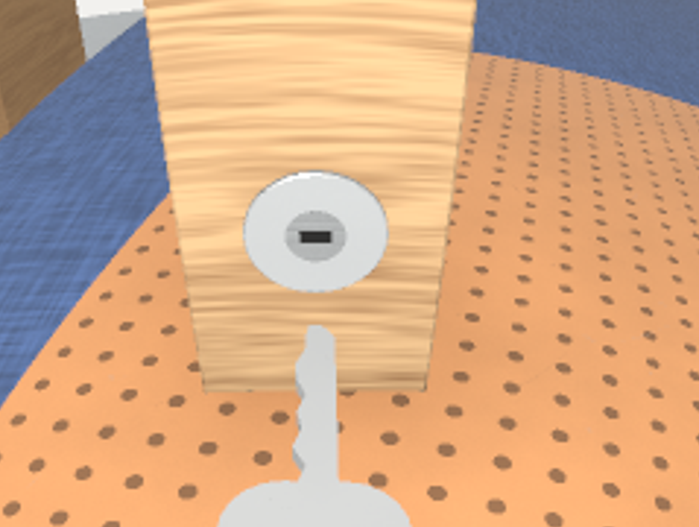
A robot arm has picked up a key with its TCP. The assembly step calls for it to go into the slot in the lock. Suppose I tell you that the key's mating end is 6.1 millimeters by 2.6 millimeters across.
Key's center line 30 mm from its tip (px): x=314, y=472
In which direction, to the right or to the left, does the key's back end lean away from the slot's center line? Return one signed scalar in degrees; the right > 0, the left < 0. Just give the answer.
0
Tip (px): x=314, y=330
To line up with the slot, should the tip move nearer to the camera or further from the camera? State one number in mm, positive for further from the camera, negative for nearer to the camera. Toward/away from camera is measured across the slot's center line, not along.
3.2
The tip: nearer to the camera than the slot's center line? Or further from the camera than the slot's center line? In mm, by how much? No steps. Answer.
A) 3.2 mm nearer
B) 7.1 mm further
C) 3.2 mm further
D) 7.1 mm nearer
A
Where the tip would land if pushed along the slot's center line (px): x=315, y=223
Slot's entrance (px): x=315, y=236
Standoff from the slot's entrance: 35.3 mm
